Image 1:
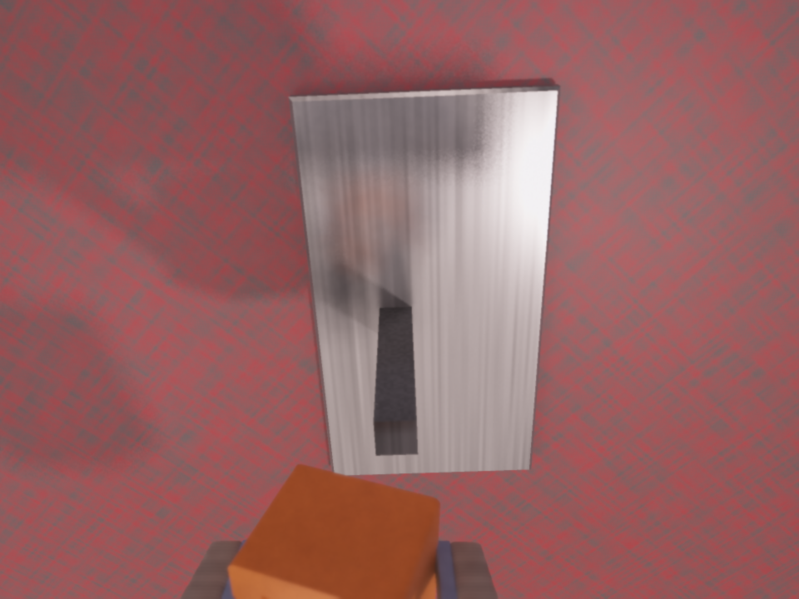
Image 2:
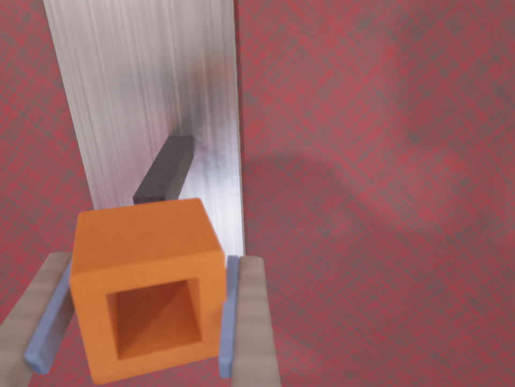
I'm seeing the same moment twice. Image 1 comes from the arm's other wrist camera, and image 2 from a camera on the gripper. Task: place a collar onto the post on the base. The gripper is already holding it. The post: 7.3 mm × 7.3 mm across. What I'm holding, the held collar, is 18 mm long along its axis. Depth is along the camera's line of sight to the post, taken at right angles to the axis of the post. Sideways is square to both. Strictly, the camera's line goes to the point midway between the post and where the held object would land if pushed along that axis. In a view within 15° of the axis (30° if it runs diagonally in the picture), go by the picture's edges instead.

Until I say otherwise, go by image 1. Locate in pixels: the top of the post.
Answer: [396, 438]

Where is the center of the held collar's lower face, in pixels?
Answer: [367, 532]

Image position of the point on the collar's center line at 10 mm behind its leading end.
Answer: [340, 591]

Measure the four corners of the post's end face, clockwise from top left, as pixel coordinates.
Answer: [373, 421], [417, 420], [418, 454], [375, 455]

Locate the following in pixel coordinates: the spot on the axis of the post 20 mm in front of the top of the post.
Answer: [395, 530]

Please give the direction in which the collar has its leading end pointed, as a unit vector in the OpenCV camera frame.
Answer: [0.31, -0.45, 0.83]

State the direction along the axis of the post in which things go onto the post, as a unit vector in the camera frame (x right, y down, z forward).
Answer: [0.00, -0.46, 0.89]

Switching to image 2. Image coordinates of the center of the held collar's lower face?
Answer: [148, 253]

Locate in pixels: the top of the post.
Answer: [150, 211]

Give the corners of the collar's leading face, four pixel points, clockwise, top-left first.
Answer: [76, 211], [201, 195], [205, 287], [96, 308]

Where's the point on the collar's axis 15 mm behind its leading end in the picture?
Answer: [155, 306]

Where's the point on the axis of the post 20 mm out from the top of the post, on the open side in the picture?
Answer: [125, 265]

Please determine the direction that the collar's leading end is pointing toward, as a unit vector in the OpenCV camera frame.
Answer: [-0.31, -0.43, 0.85]

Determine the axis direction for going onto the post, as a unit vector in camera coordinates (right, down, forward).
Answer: [0.00, -0.47, 0.88]

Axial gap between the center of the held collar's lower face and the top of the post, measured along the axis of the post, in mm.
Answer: 18.7 mm

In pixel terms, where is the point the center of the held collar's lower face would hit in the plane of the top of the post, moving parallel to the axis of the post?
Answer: [168, 204]

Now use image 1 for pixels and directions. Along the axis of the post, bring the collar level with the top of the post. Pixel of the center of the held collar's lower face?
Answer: [372, 446]

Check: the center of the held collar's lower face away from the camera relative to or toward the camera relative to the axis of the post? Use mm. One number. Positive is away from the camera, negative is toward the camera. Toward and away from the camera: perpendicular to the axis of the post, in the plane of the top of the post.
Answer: +2.0

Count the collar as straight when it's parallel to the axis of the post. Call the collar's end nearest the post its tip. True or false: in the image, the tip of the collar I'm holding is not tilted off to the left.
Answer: True

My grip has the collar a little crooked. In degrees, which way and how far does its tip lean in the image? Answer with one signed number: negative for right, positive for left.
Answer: -18.4°

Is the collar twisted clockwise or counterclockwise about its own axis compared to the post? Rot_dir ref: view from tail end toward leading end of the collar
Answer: clockwise

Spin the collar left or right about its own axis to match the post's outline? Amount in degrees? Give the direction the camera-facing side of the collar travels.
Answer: left, 2.8°

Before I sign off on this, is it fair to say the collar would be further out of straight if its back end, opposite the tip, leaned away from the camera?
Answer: Yes

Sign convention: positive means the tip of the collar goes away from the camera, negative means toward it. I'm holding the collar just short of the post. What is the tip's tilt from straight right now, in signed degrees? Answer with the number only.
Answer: -1.9

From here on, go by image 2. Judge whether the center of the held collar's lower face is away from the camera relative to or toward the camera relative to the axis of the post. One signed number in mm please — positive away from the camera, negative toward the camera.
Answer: -3.4
